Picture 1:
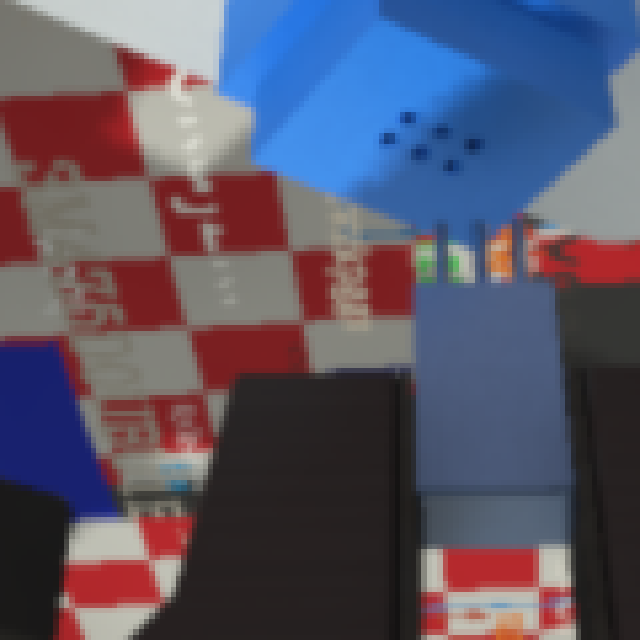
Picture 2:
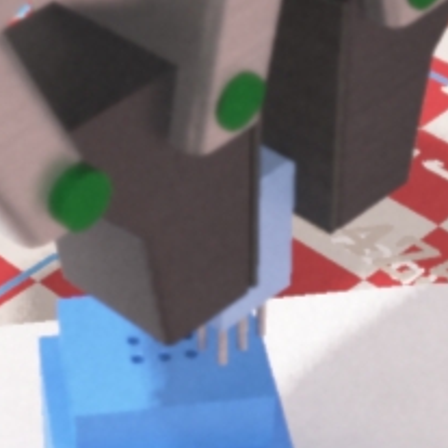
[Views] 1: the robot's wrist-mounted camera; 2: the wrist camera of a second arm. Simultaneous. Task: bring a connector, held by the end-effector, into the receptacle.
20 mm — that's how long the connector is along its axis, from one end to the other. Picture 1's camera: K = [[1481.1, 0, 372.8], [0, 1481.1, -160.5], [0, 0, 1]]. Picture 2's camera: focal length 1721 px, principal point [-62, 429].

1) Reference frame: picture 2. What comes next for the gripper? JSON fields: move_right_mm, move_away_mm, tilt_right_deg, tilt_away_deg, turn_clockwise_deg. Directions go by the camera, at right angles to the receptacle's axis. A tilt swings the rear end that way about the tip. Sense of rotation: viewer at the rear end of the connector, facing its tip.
{"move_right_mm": -6.4, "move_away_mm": 2.1, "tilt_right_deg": 2, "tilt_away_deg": -1, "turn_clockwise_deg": 36}

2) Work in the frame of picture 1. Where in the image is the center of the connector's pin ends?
[479, 237]

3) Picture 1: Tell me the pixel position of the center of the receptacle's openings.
[431, 143]

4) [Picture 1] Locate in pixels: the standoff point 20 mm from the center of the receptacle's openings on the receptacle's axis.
[446, 425]

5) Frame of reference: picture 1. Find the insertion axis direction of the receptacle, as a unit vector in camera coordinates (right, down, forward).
[-0.01, -0.62, 0.79]

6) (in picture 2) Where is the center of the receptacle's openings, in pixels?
[162, 346]

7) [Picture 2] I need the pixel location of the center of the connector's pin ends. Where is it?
[231, 340]

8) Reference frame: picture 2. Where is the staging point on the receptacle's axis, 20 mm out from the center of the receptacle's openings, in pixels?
[165, 180]

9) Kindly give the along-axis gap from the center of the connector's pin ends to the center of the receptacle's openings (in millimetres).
3.0

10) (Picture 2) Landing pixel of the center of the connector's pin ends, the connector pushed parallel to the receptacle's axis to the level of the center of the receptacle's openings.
[230, 364]

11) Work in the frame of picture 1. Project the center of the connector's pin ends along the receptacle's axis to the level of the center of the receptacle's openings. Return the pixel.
[476, 200]
